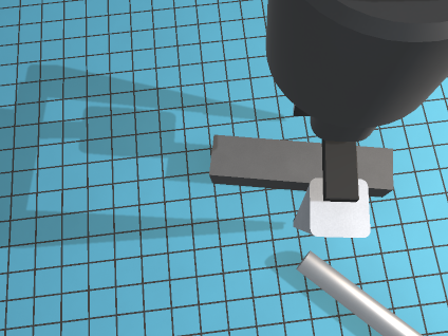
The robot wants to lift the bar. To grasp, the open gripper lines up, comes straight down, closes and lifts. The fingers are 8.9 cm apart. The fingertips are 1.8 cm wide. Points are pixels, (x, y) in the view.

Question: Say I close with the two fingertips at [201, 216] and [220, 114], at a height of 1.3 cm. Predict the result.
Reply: It's held firmly, and lifts cleanly.
